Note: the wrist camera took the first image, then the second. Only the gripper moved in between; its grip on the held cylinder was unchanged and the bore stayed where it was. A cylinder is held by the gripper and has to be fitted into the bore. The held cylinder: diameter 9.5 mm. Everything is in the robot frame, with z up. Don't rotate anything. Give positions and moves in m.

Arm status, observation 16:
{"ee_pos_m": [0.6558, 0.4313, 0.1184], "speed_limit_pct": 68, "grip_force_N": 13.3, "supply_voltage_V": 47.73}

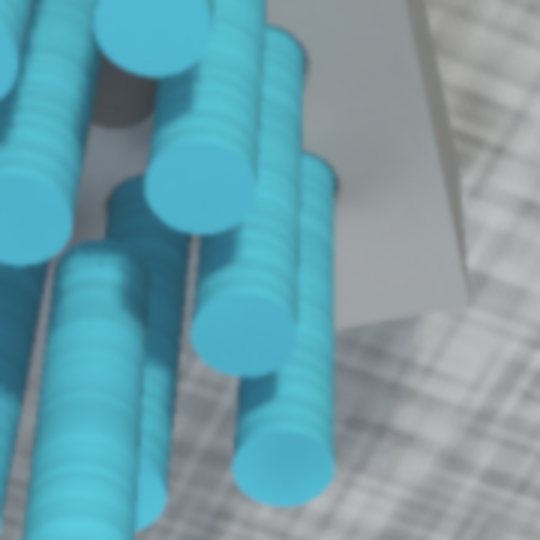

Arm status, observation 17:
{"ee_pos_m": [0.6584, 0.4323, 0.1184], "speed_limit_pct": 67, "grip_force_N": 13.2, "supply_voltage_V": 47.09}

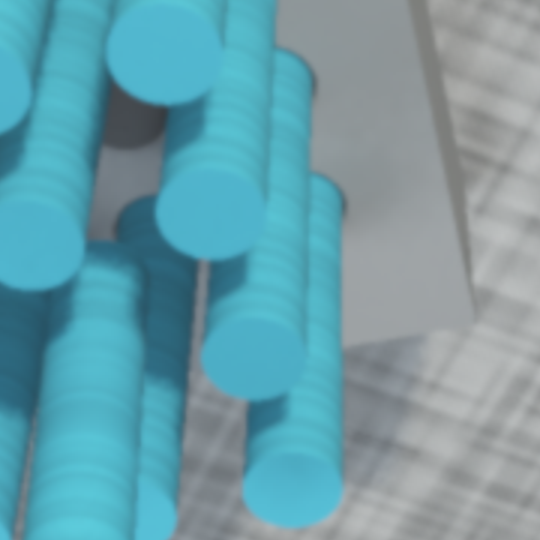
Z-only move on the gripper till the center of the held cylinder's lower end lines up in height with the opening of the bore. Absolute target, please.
[0.6584, 0.4323, 0.0925]
